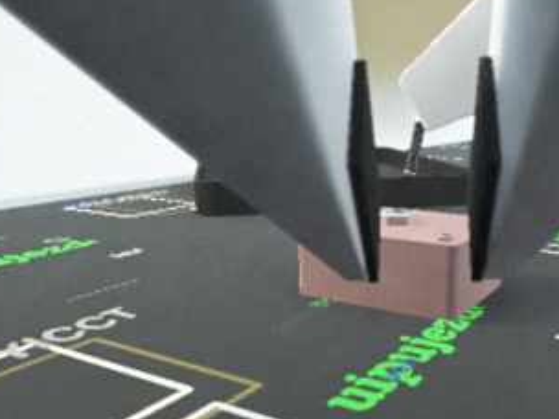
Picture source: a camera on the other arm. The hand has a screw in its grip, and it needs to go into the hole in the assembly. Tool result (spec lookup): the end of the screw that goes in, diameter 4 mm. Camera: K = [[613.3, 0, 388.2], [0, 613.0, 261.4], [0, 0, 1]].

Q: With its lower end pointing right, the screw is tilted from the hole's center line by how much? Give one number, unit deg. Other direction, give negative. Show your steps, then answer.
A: Lower end at [410, 174]
10 mm back along its center line: [416, 142]
If it were straight, that would be at [410, 140]
The difference has a component of 6.3 px right
At about 3.34 px/mm, that's 6.3 / 3.34 = 1.9 mm
Its upper end leans asin(1.9 / 10) = 11° that way, so its lower end points left
Answer: -11
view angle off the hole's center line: 80 degrees
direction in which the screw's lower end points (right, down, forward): [-0.20, 0.98, -0.02]
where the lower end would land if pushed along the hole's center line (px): [409, 210]
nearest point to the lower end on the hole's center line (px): [397, 174]
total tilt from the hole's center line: 19 degrees
